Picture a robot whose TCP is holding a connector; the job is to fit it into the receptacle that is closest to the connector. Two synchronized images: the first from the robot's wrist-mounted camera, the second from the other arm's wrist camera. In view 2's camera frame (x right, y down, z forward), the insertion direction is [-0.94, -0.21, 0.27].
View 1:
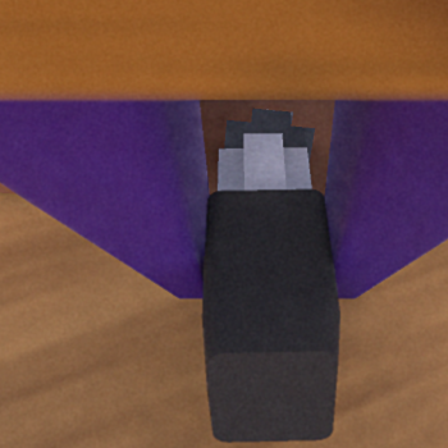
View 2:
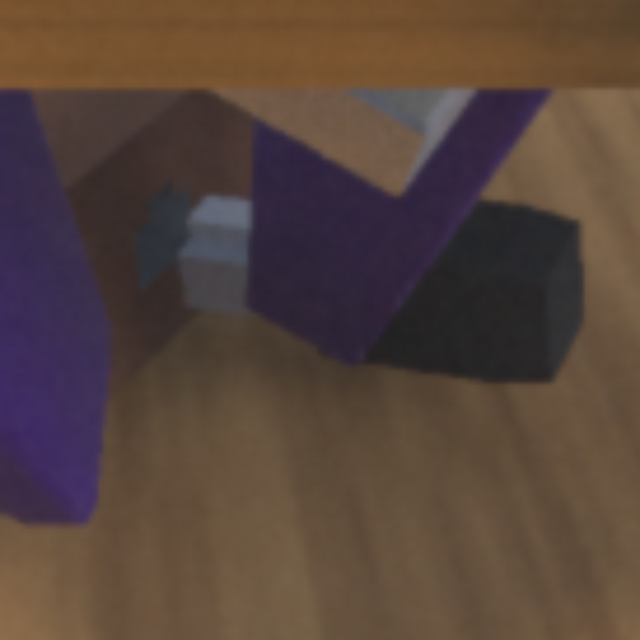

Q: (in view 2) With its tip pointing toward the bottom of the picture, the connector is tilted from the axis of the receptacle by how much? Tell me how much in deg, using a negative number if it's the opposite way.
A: 3
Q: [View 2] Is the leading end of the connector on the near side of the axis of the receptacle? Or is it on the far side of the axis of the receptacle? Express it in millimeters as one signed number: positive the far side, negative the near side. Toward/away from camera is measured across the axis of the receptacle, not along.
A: -0.5
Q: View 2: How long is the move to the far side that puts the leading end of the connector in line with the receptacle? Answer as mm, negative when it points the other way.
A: 0.5
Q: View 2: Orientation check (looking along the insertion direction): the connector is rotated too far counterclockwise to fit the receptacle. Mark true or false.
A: True
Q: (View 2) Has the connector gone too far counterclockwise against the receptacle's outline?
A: Yes
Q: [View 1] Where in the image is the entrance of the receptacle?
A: (268, 145)
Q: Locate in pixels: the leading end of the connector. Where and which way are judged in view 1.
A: (263, 168)
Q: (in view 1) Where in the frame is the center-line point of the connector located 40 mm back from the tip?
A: (272, 393)
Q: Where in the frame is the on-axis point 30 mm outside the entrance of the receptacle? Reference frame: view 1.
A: (268, 297)
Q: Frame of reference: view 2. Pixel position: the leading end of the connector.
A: (203, 251)
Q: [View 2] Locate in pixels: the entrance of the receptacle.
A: (164, 238)
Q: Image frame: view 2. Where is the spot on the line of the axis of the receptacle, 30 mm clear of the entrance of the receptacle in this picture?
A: (421, 288)
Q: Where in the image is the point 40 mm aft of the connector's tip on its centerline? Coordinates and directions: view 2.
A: (558, 301)
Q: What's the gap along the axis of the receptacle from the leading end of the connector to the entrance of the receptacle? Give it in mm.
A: 5.0 mm
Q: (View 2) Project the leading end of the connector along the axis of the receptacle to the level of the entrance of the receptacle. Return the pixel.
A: (162, 243)
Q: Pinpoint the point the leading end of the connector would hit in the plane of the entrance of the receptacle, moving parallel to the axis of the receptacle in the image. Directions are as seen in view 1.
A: (263, 146)
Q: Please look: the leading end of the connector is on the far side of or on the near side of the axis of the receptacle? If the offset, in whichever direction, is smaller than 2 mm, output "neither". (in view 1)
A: neither
